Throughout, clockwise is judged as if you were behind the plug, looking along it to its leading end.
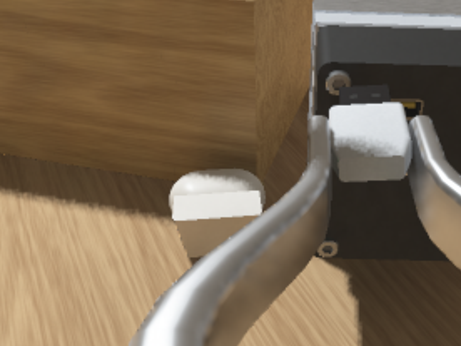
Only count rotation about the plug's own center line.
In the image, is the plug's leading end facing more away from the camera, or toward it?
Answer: Away

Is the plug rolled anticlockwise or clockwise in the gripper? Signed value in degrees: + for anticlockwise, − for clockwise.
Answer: 4.6
